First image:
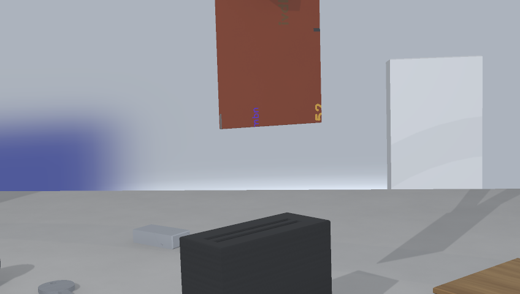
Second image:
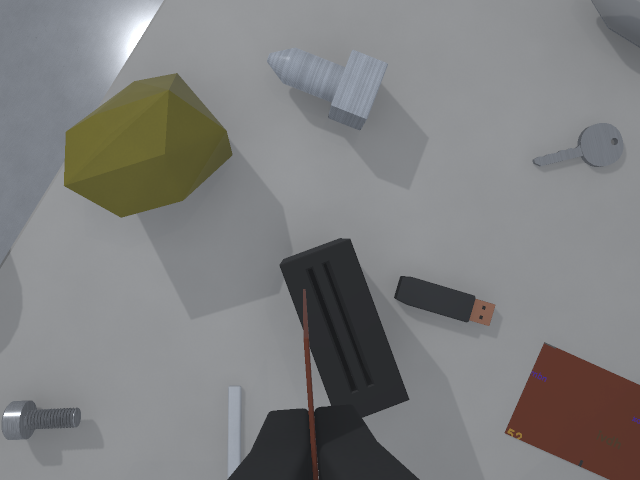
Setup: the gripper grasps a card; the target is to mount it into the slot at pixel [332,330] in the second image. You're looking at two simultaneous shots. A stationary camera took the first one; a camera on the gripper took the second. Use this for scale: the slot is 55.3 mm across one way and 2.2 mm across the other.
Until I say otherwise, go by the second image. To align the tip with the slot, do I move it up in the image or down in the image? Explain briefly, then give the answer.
Tip at [309, 370], slot at [332, 330]
Gap along the axis ≈ 52.6 mm
Pushed straight in, it lands at [307, 340]
Its miss has a component of 9.9 px down in the image
Scale that way ≈ 2.35 px/mm
Offset = 9.9 / 2.35 = 4.2 mm
Final answer: Up

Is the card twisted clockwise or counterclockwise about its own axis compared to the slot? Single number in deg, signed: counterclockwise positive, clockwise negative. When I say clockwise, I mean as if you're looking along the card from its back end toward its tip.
-16
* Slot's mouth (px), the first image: [259, 230]
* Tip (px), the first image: [272, 125]
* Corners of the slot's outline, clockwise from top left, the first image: [214, 241], [296, 220], [299, 221], [217, 241]
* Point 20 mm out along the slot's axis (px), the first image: [258, 190]
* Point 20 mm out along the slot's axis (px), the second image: [335, 339]
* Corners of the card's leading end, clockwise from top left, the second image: [303, 293], [305, 292], [316, 448], [313, 448]
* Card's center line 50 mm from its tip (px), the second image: [312, 422]
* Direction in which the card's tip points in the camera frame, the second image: [-0.03, 0.00, 1.00]
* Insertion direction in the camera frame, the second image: [-0.03, 0.00, 1.00]
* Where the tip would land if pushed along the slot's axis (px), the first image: [275, 234]
